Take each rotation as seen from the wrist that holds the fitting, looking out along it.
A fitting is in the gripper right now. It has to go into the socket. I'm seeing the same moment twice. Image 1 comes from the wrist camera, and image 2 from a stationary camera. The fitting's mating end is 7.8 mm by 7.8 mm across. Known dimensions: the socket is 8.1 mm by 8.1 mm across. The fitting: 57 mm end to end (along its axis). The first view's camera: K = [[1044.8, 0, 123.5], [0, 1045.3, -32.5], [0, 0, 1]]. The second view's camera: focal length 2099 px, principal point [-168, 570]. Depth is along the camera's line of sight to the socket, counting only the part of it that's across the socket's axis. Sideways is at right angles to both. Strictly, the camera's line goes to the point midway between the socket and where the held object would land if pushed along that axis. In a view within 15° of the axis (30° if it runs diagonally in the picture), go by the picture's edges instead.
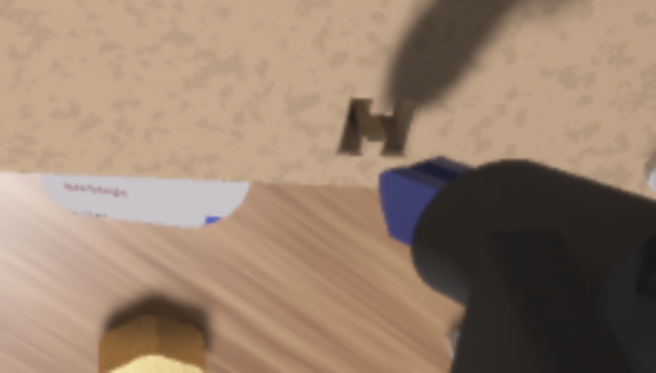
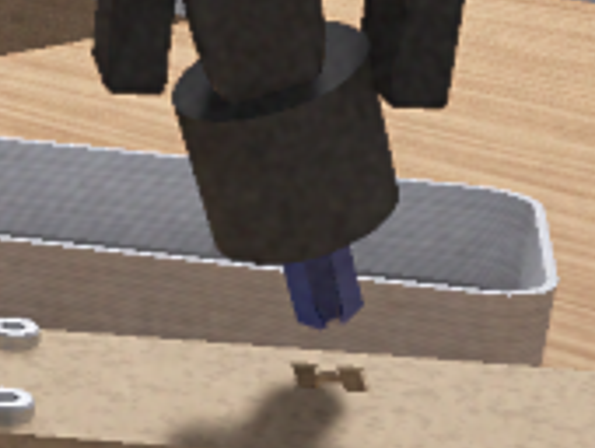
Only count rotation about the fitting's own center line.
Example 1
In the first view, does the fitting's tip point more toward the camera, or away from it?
Away
